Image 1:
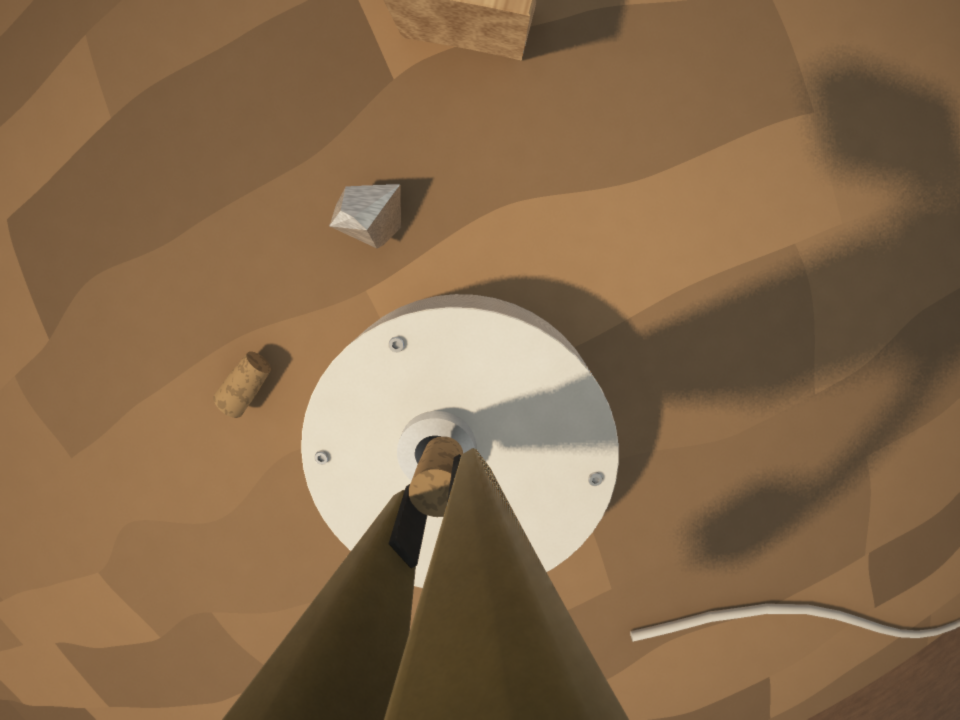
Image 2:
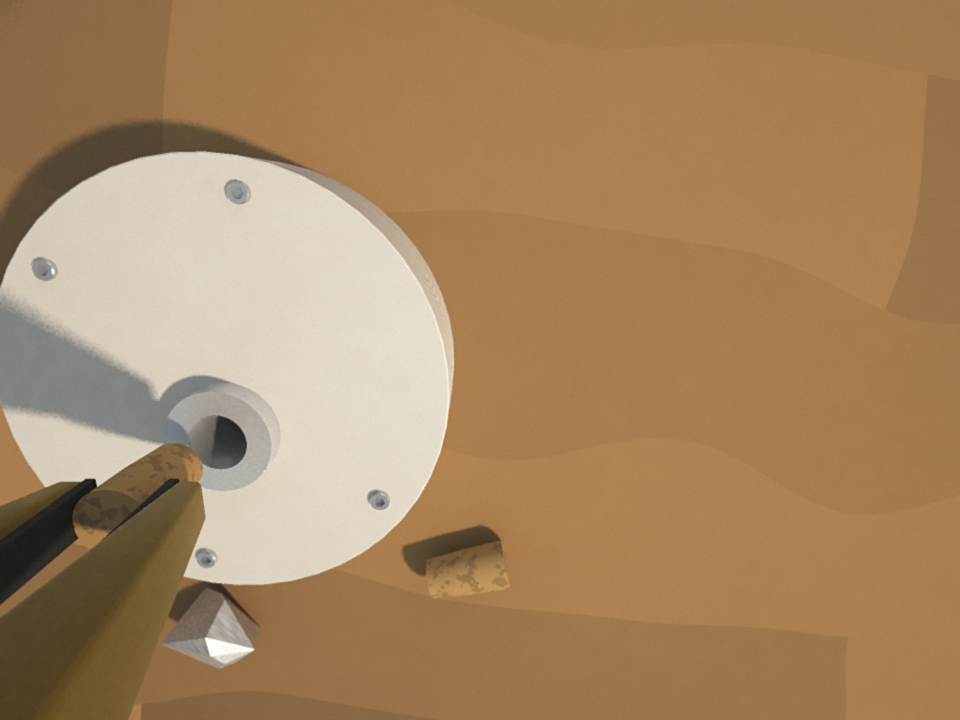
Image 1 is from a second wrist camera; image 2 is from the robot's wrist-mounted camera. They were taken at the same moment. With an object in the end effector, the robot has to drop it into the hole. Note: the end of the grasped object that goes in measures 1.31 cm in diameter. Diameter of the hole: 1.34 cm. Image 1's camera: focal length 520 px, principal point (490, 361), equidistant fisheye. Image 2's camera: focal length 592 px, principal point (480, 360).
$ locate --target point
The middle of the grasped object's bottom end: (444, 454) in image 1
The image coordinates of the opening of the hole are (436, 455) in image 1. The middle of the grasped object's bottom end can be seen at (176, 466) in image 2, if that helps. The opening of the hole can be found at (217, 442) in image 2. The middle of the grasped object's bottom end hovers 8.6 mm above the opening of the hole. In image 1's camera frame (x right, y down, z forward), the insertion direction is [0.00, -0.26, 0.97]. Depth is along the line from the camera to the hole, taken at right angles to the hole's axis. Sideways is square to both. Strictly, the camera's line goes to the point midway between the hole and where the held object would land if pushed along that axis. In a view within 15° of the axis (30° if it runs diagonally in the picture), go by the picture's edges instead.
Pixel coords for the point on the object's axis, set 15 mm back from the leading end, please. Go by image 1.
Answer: (439, 478)
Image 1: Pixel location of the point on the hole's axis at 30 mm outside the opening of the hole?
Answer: (424, 504)
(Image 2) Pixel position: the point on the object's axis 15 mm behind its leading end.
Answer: (138, 501)
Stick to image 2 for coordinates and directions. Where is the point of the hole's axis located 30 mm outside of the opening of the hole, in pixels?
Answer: (146, 509)
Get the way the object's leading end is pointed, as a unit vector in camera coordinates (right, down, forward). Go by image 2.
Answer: [0.00, -0.27, 0.96]
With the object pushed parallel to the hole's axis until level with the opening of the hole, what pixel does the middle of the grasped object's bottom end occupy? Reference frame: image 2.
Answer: (195, 450)
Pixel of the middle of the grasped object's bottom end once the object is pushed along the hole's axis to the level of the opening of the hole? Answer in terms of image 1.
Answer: (446, 441)
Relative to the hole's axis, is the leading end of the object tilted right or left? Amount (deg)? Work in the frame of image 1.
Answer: 0°
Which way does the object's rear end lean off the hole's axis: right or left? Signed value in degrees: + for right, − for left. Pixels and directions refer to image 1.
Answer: 0
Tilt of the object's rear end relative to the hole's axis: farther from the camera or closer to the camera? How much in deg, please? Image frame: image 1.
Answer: 0°
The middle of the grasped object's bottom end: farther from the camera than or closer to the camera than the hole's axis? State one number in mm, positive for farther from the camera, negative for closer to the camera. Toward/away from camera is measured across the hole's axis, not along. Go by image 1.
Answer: -5
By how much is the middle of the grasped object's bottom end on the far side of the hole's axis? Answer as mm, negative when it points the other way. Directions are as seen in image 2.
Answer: 5
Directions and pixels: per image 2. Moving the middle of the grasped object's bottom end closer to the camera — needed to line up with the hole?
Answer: Yes
